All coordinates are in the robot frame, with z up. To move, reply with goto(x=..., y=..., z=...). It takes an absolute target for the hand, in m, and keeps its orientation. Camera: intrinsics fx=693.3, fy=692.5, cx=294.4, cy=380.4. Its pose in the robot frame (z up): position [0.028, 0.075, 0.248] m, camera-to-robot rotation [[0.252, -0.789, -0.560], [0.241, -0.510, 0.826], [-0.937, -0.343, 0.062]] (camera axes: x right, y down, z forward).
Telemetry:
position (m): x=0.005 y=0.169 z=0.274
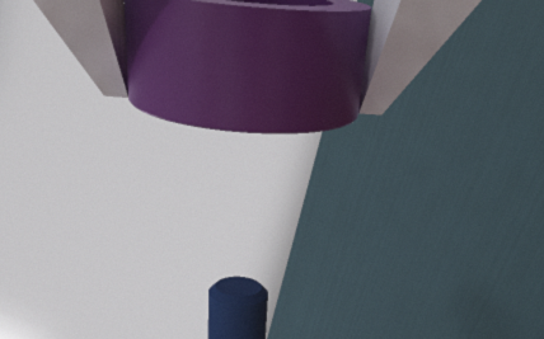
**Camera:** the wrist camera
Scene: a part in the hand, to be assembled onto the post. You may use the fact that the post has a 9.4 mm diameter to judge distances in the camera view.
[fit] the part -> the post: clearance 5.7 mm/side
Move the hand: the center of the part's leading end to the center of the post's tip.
goto(x=-0.022, y=0.171, z=0.270)
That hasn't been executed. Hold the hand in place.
goto(x=0.005, y=0.169, z=0.274)
